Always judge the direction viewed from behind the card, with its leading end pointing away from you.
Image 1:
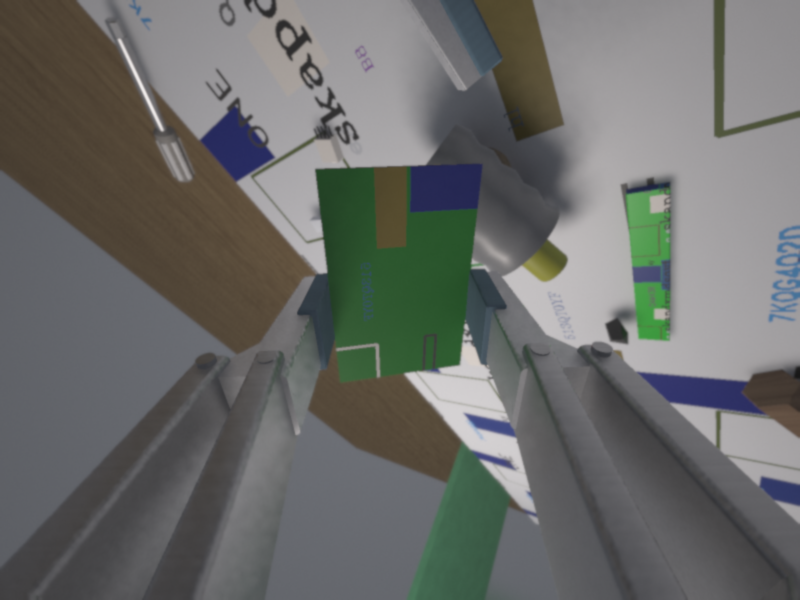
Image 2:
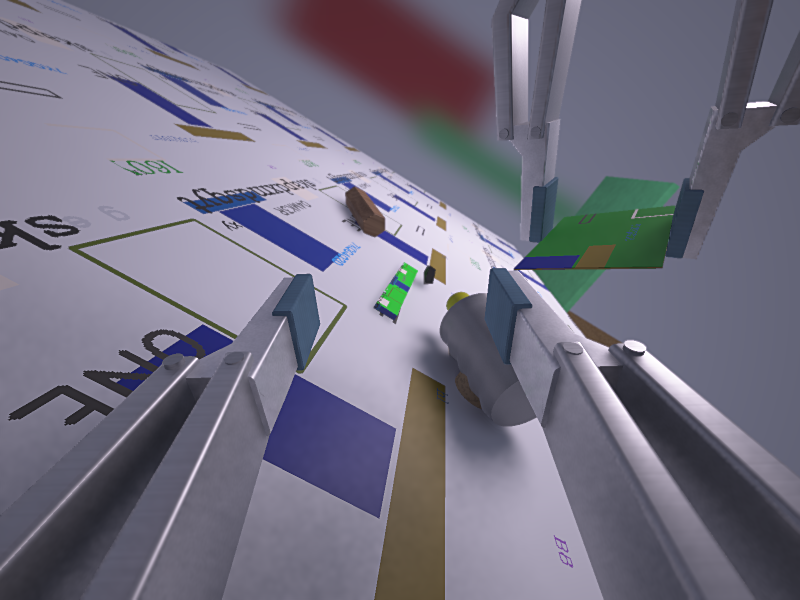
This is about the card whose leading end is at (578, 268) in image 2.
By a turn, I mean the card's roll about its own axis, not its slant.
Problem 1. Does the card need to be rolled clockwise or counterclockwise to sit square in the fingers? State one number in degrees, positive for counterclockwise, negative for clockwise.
11
